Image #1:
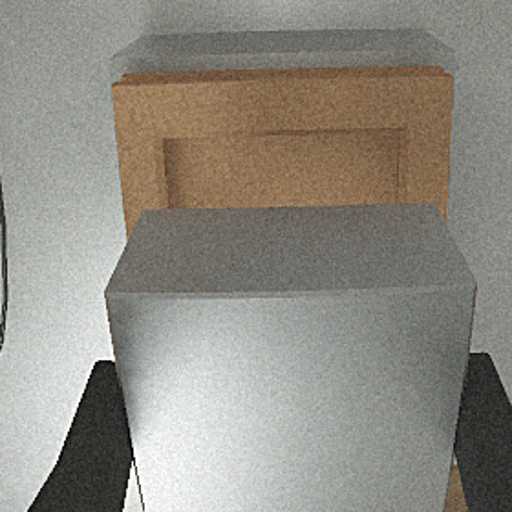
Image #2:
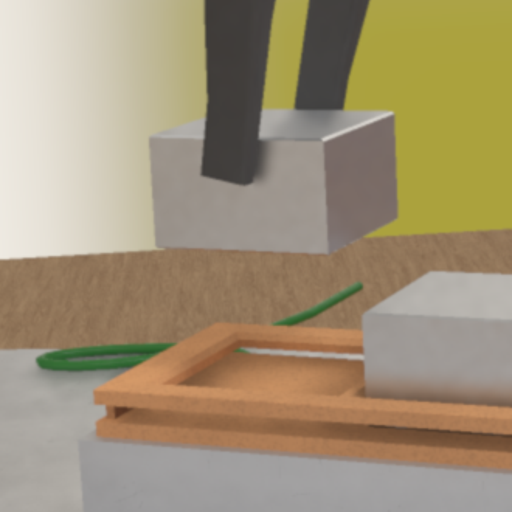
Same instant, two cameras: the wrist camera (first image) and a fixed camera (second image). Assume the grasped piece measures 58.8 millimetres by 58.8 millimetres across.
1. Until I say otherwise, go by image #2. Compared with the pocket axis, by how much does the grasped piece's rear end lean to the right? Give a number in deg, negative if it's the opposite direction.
0

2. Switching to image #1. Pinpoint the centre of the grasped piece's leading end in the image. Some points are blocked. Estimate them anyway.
[290, 329]

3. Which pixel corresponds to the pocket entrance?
[283, 247]

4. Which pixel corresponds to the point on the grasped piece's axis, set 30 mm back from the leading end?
[293, 416]

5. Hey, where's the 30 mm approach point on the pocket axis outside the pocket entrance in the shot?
[283, 302]

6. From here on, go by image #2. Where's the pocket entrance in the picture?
[284, 362]

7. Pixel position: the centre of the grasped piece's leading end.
[279, 233]

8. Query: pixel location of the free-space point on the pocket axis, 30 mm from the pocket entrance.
[279, 271]

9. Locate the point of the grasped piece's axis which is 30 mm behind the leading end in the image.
[275, 141]

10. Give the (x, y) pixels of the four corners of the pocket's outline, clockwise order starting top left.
[154, 381], [238, 333], [408, 343], [336, 394]

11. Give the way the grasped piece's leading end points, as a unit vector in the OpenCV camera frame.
[0.04, 0.98, 0.21]

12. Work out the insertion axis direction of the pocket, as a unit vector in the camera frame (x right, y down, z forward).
[0.04, 0.98, 0.21]

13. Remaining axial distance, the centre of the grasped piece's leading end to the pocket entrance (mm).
42 mm

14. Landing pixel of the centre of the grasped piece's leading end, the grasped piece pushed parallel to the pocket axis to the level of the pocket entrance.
[286, 360]

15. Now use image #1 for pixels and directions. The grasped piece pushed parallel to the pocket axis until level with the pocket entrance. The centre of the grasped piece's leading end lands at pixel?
[289, 247]

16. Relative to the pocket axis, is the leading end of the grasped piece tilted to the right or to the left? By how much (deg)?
0°
